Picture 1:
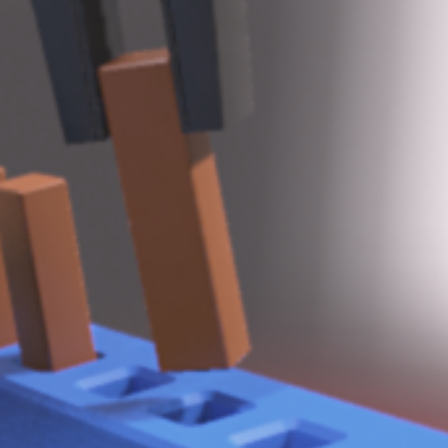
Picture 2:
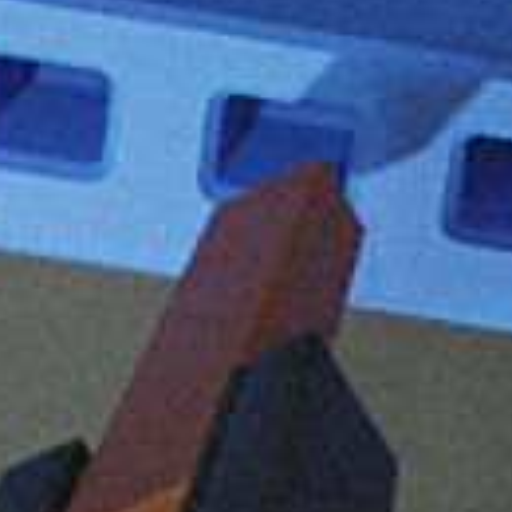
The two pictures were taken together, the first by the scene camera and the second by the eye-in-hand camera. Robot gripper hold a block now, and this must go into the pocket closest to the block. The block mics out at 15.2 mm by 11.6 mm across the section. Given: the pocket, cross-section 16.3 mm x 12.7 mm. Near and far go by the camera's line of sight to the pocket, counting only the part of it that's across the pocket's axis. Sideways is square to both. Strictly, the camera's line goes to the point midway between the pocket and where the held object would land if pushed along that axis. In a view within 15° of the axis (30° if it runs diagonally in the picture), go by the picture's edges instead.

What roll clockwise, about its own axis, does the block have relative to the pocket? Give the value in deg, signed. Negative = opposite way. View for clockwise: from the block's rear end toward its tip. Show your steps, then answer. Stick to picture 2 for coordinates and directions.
Across its tip, its midline runs from (268, 183) to (311, 255)
Matched to the pocket, that would run from (295, 180) to (284, 259)
So it's rolled about 37° counterclockwise
Answer: -37

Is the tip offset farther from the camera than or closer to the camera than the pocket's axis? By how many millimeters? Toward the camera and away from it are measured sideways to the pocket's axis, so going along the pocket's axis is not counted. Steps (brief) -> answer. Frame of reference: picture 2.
Picture 2: tip at (289, 219), pocket at (282, 155)
Picture 1: tip at (204, 363), pocket at (200, 408)
Let g be the gap along the axis, d the offset away from picture 2's camera, and s the offset to the right in picture 2
s ≈ 3.6 mm
In picture 2 it looks 6.6 mm out along the axis: 0.48 g + 0.88 d - 0.02 s = 6.6
In picture 1 it looks 8.5 mm out along the axis: 0.96 g + 0.08 d + 0.28 s = 8.5
Solving: g = 7.5 mm, d = 3.5 mm
Answer: 3.5 mm farther
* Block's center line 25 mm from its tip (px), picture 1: (180, 241)
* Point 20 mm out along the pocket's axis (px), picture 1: (184, 309)
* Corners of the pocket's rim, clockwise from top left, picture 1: (150, 409), (206, 391), (251, 406), (193, 424)
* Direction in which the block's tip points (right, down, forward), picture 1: [0.24, 0.94, 0.24]
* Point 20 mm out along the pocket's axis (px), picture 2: (248, 239)
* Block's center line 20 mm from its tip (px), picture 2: (256, 307)
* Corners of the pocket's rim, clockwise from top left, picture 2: (221, 97), (356, 119), (341, 212), (209, 191)
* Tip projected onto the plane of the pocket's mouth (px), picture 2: (301, 189)
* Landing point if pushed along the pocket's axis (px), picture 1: (210, 399)

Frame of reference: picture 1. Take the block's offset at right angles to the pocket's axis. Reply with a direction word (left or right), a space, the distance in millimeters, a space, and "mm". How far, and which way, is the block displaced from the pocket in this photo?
right 2.2 mm

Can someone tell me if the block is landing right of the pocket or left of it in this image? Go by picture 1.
It's landing right of it.
